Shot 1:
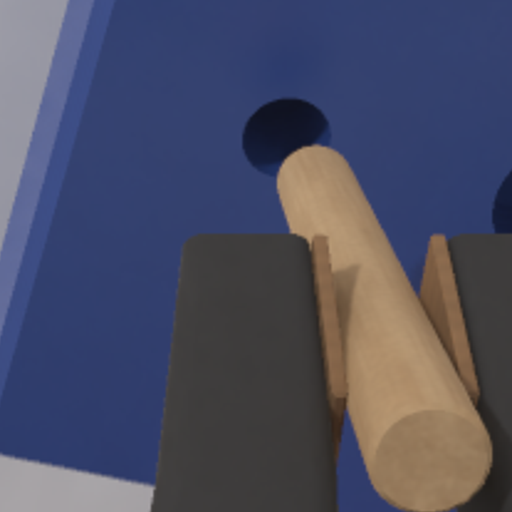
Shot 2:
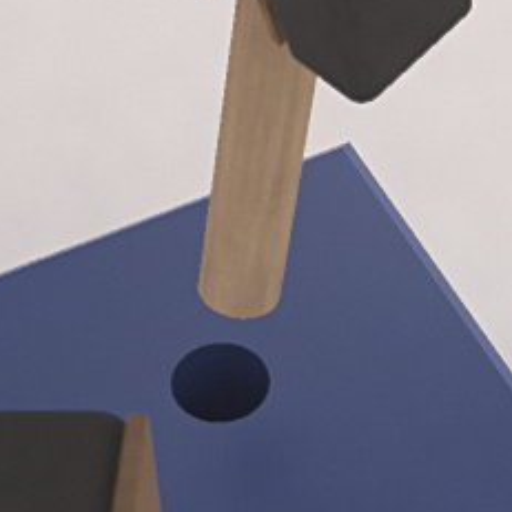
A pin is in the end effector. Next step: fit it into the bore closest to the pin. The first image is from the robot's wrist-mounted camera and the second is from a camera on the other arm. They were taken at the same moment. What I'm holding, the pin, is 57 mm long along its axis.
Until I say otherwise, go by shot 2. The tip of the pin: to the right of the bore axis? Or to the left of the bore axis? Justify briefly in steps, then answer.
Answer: Tip at [238, 293], bore at [220, 382]
Gap along the axis ≈ 12.7 mm
Pushed straight in, it lands at [243, 378]
Its miss has a component of 23.5 px right
Scale that way ≈ 10.89 px/mm
Offset = 23.5 / 10.89 = 2.2 mm
Answer: Right
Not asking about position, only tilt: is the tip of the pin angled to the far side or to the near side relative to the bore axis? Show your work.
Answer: Tip at [238, 293]
20 mm back along its center line: [266, 112]
If it were straight, that would be at [229, 137]
The difference has a component of 27.8 px to the far side
At about 9.18 px/mm, that's 27.8 / 9.18 = 3.0 mm
Its tail end leans asin(3.0 / 20) = 9° that way, so its tip points to the near side
Answer: Near side
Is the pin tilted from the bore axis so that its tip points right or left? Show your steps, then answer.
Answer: Tip at [238, 293]
20 mm back along its center line: [266, 112]
If it were straight, that would be at [229, 137]
The difference has a component of 38.4 px right
At about 12.54 px/mm, that's 38.4 / 12.54 = 3.1 mm
Its tail end leans asin(3.1 / 20) = 9° that way, so its tip points left
Answer: Left
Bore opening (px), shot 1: [286, 138]
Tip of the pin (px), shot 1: [314, 181]
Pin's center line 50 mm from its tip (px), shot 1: [408, 408]
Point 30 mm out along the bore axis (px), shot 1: [326, 298]
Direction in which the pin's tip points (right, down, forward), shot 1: [0.00, -0.29, 0.96]
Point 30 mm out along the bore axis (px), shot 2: [204, 164]
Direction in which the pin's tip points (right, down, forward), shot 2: [-0.17, 0.71, 0.69]
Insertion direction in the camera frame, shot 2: [-0.04, 0.59, 0.81]
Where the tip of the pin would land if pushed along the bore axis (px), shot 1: [298, 122]
